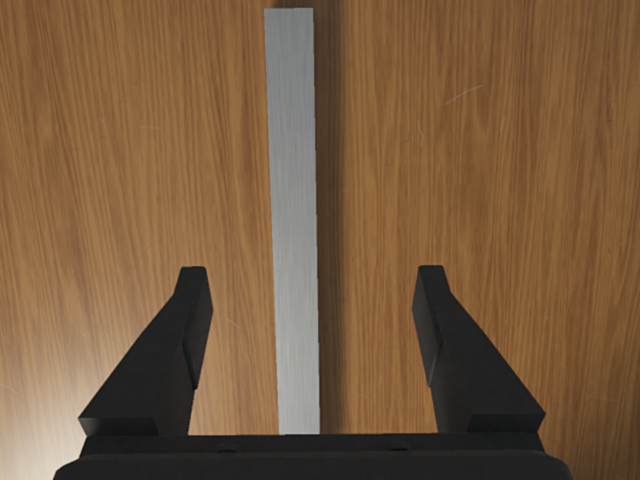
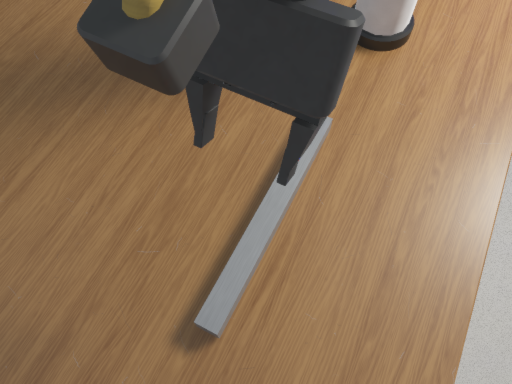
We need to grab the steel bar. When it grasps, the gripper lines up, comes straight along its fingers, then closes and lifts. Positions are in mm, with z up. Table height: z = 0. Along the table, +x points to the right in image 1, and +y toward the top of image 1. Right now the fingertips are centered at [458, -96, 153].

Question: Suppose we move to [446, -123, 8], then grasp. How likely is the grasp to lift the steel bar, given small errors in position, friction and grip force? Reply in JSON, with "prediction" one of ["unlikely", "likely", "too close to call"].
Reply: {"prediction": "likely"}

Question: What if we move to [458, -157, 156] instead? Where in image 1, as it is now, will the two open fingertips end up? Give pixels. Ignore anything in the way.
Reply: [217, 469] and [408, 467]

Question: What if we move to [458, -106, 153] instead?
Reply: [211, 318] and [413, 317]

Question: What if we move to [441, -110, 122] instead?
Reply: [182, 296] and [351, 295]

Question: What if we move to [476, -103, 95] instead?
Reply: [281, 260] and [429, 259]

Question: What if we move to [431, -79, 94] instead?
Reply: [167, 203] and [320, 202]

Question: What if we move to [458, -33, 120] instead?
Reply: [220, 78] and [403, 78]

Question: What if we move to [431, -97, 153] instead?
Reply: [120, 293] and [325, 292]

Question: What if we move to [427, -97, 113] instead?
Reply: [149, 257] and [313, 256]
